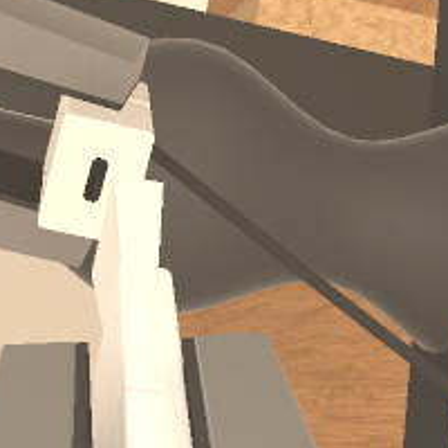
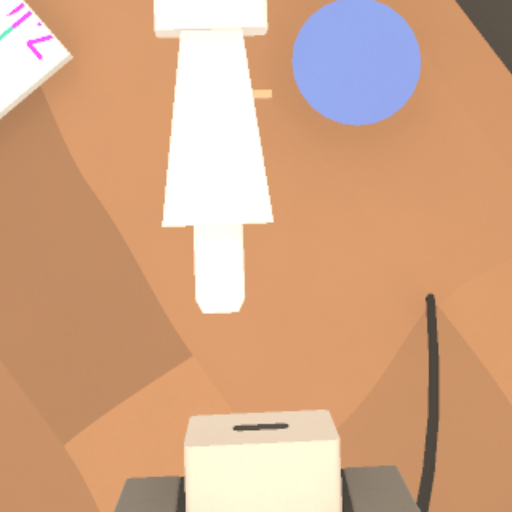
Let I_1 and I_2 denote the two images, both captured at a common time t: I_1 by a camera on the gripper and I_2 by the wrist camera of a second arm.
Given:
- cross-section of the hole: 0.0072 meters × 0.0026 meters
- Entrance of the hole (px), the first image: [95, 180]
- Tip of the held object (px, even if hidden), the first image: [125, 193]
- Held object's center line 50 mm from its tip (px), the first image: [136, 393]
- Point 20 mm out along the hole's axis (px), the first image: [95, 236]
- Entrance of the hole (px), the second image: [260, 427]
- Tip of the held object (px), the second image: [220, 312]
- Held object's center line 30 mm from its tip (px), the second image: [213, 84]
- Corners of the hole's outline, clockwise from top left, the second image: [232, 425], [288, 422], [289, 428], [232, 431]
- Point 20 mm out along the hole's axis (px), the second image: [255, 268]
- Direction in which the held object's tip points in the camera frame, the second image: [0.04, 1.00, -0.05]
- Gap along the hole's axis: 14 mm
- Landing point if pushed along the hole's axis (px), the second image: [224, 422]
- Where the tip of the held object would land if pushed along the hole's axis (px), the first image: [123, 156]
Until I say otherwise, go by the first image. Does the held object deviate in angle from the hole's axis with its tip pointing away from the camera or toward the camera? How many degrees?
0°
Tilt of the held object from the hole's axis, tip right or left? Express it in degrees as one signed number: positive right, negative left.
0
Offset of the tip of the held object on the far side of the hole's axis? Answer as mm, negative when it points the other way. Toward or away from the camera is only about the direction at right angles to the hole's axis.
-4
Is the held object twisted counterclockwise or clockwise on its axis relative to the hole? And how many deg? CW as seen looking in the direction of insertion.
Counterclockwise, 2°
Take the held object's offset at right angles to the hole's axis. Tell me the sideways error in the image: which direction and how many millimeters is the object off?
Right, 4 mm
